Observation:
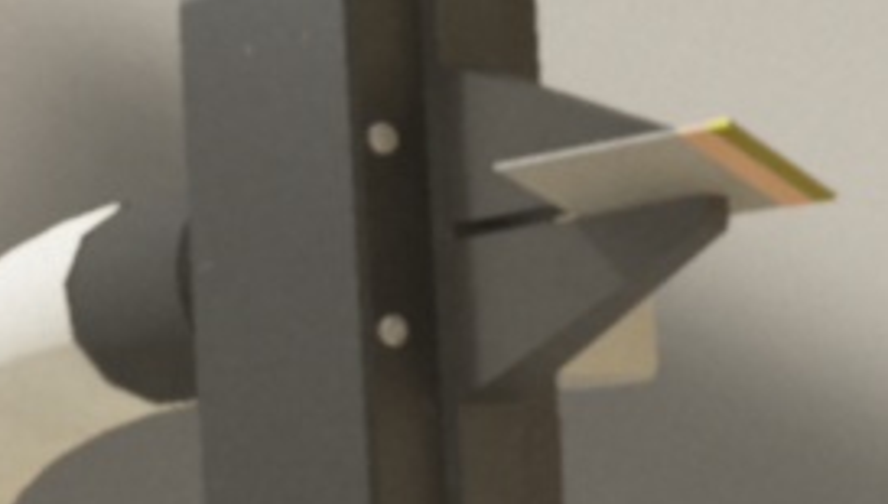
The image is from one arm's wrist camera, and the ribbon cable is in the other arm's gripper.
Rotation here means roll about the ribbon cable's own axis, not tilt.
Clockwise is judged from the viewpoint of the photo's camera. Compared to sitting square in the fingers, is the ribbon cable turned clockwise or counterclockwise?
clockwise
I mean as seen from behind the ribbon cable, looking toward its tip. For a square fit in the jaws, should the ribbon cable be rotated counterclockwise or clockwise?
clockwise
